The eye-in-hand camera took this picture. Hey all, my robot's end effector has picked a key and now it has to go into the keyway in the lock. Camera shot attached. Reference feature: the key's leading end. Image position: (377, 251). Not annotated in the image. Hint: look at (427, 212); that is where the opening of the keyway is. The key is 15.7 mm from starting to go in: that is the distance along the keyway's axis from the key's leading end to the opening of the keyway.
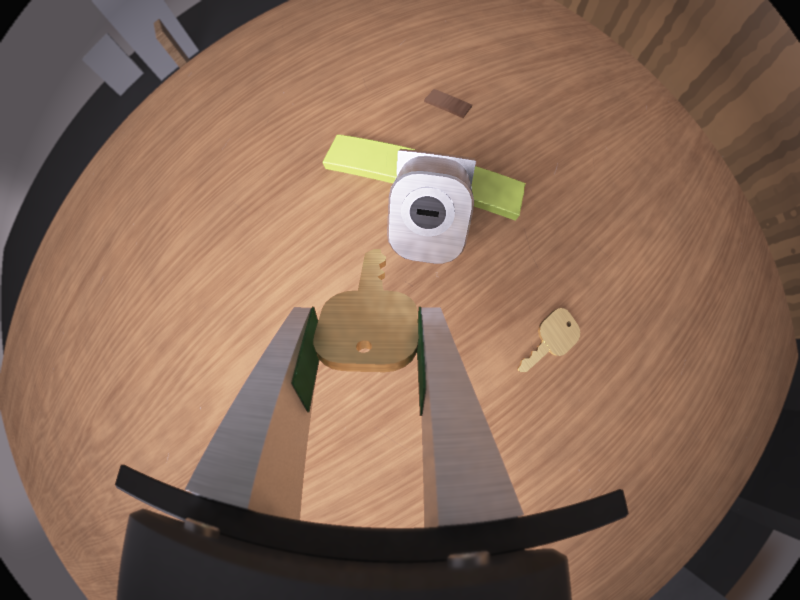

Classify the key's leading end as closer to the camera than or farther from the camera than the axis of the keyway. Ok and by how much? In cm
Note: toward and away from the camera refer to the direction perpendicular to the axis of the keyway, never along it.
1.41 cm farther
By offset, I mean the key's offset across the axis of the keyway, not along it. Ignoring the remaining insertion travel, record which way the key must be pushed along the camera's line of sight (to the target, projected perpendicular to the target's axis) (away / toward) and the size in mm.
Toward, 14.1 mm
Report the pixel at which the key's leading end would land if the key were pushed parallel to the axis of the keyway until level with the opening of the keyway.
(385, 232)
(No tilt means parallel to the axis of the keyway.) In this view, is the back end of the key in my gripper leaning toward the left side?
No
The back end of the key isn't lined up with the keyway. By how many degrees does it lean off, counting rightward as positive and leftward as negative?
+7°
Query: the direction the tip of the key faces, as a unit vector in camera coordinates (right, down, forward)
[0.01, -0.66, 0.75]
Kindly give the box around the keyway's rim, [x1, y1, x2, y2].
[416, 208, 439, 217]
